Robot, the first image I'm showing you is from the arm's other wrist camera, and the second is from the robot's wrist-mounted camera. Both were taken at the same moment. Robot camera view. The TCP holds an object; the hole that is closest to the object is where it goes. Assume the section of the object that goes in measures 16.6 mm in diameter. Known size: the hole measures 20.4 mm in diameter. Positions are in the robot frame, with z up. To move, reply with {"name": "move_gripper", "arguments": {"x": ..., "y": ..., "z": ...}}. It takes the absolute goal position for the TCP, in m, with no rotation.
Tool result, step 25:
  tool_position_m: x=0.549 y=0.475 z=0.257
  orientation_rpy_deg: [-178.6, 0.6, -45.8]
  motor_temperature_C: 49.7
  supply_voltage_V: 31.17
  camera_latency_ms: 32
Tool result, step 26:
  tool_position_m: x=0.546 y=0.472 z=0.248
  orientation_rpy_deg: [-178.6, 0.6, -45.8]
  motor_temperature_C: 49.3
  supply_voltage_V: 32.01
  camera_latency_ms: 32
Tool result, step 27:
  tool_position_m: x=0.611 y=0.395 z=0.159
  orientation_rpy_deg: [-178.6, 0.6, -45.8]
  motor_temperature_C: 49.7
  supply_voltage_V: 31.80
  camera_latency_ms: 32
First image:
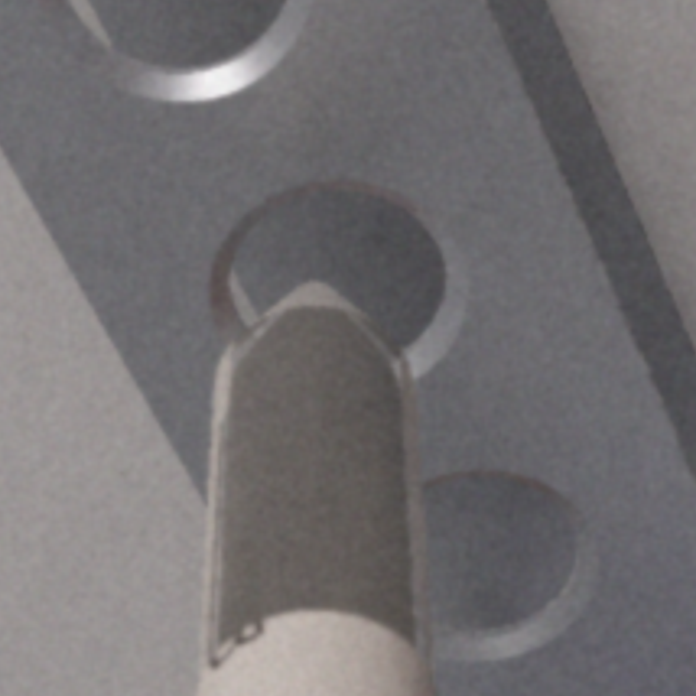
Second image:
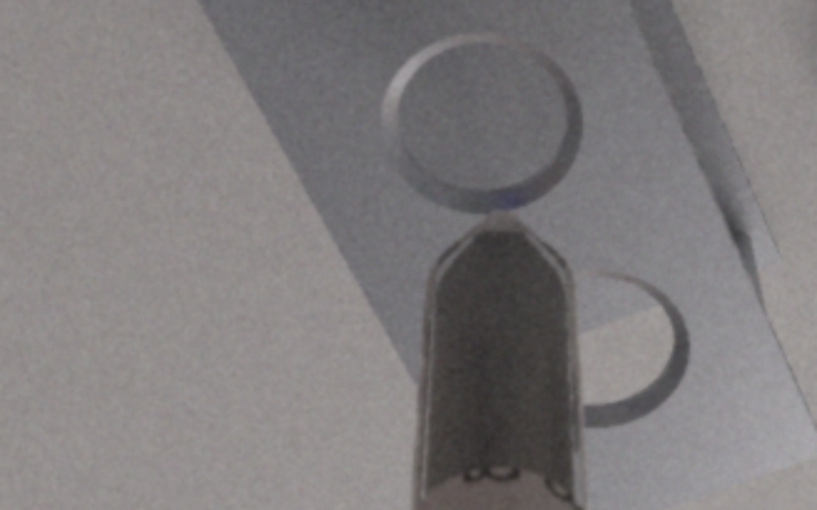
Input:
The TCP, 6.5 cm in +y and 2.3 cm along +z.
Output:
{"name": "move_gripper", "arguments": {"x": 0.611, "y": 0.460, "z": 0.182}}
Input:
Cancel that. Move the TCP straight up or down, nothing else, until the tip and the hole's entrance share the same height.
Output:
{"name": "move_gripper", "arguments": {"x": 0.611, "y": 0.395, "z": 0.147}}
